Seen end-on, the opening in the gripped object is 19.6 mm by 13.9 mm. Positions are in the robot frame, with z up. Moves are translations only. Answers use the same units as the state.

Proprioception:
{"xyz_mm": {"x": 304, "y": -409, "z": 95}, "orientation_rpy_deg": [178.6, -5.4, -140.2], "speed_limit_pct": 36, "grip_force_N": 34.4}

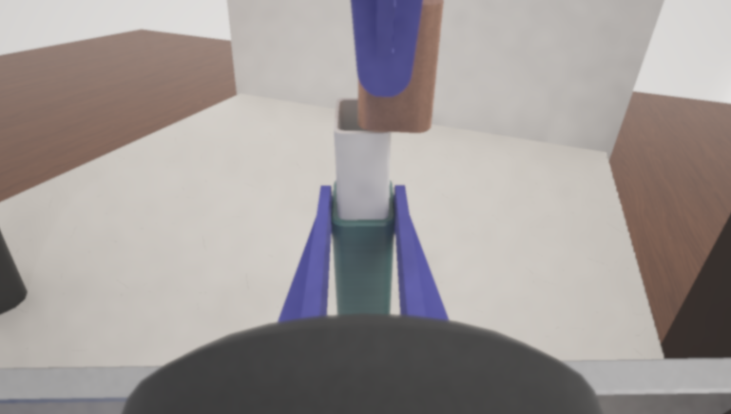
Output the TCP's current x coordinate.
304 mm
